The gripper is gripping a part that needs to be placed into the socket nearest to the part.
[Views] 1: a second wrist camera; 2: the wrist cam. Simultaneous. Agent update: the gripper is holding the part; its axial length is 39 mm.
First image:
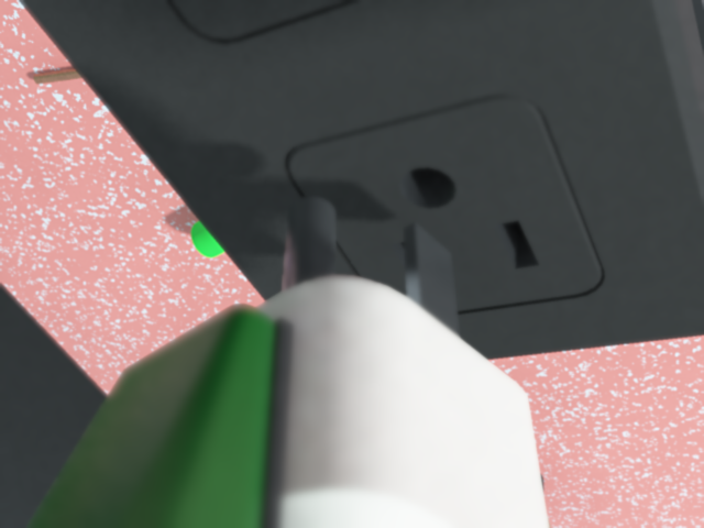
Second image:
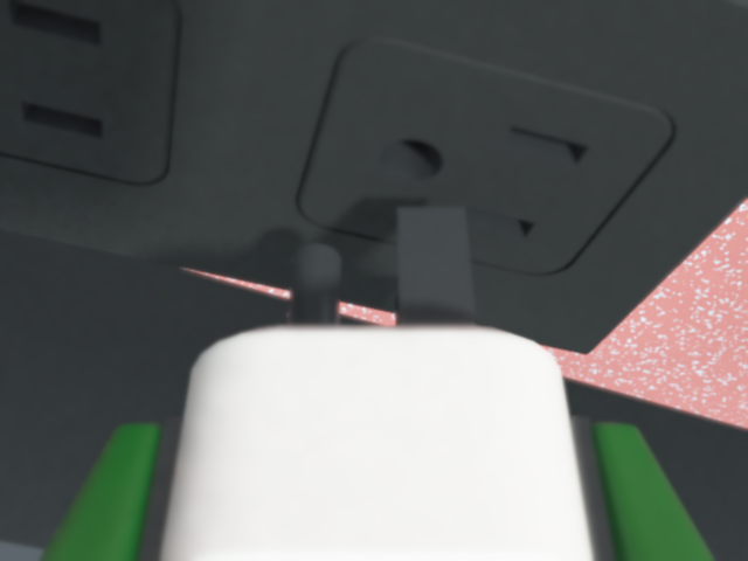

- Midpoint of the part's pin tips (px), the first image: [349, 240]
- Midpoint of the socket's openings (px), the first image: [447, 225]
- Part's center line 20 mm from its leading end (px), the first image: [349, 402]
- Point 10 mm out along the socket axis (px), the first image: [437, 294]
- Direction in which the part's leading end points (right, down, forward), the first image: [0.00, -0.75, 0.67]
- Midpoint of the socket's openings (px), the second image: [469, 174]
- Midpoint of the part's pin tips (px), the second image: [376, 256]
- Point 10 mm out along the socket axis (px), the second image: [464, 259]
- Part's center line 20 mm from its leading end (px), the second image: [376, 429]
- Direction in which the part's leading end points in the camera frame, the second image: [0.00, -0.75, 0.67]
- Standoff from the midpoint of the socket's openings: 6.7 mm
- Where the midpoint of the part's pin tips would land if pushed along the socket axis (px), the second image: [382, 203]
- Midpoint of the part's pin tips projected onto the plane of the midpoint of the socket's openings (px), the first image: [361, 196]

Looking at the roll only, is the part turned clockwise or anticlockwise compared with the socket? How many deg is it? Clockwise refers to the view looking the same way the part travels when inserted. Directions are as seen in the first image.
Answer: 14.6 degrees anticlockwise

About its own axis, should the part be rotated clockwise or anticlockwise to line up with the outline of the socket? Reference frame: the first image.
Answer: Clockwise

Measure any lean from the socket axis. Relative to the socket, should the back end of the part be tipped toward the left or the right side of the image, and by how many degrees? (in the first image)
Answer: Toward the left side, 10.3 degrees

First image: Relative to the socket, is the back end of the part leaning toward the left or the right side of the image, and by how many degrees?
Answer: Toward the right side, 10.3 degrees

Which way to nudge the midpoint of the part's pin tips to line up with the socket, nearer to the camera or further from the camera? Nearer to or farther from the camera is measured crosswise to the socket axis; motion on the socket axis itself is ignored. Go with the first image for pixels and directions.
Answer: Further

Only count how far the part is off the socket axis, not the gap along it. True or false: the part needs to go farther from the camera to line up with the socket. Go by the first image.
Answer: True

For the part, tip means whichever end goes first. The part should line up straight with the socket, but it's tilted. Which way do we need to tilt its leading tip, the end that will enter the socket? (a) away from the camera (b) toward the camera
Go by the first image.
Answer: b

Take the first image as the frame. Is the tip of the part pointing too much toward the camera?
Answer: No

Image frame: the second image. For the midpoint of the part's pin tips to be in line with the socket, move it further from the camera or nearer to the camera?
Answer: Nearer

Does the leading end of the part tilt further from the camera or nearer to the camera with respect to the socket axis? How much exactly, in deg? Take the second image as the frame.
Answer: 9.1 degrees further

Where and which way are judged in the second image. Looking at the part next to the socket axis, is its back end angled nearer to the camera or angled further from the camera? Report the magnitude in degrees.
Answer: 9.1 degrees nearer
